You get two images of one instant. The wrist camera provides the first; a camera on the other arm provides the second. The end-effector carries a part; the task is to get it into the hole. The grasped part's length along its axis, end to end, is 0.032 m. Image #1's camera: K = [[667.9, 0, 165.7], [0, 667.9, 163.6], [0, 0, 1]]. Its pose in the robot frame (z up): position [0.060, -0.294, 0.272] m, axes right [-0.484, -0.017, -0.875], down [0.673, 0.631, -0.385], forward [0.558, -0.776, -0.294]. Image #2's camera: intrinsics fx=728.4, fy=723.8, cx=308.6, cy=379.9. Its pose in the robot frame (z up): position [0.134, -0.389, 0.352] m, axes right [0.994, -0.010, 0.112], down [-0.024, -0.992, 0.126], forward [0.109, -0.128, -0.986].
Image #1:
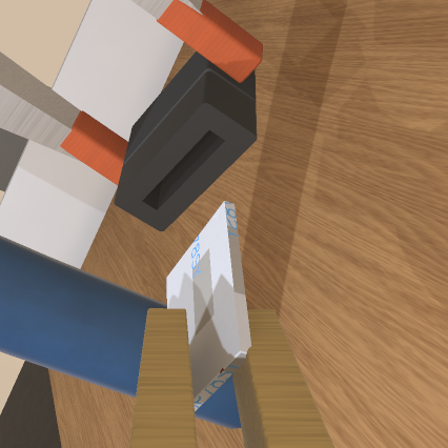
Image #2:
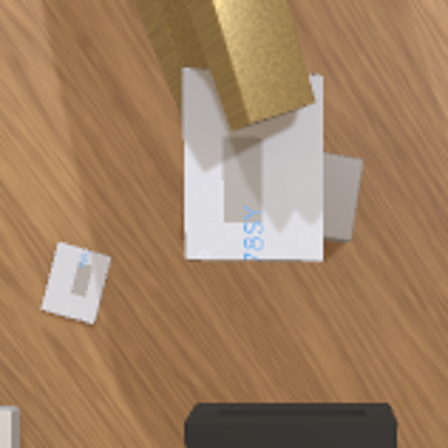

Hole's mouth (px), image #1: (181, 172)
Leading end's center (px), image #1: (198, 241)
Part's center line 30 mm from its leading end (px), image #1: (207, 381)
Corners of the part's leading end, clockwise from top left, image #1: (224, 199), (234, 203), (175, 279), (166, 276)
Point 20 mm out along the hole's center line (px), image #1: (174, 230)
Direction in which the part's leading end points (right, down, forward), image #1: [-0.01, -0.65, 0.76]
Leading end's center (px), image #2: (254, 260)
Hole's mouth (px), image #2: (291, 412)
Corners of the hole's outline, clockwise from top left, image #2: (220, 409), (363, 409), (365, 416), (217, 416)
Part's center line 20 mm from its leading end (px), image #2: (254, 144)
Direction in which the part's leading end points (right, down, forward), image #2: [0.00, 1.00, 0.09]
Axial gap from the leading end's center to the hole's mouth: 27.2 mm
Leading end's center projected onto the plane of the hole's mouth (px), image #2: (257, 410)
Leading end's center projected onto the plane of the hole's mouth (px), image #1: (205, 158)
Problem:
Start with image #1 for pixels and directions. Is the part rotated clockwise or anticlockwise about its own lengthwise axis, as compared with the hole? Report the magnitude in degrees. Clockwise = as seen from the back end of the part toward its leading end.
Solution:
Anticlockwise, 9.4 deg
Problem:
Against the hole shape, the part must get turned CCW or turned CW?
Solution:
CW
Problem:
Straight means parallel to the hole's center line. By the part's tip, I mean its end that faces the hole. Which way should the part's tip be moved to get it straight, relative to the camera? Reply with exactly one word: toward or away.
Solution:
away
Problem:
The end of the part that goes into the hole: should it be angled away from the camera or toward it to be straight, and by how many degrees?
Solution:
Away from the camera, 3.8°
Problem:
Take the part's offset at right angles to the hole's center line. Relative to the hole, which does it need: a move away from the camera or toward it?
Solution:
away
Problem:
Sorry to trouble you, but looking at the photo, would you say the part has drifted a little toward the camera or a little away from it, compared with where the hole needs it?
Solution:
toward
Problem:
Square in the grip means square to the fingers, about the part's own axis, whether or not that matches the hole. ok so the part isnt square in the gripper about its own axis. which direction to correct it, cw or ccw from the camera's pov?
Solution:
ccw
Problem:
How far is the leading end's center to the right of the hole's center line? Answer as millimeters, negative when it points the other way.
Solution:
5.0
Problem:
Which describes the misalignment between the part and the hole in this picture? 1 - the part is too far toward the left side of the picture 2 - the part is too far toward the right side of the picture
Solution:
2
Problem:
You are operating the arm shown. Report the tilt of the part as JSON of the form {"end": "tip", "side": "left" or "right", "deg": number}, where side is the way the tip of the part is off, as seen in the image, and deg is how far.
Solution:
{"end": "tip", "side": "left", "deg": 5.9}
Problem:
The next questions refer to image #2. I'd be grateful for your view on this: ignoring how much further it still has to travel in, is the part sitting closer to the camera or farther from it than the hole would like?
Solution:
farther
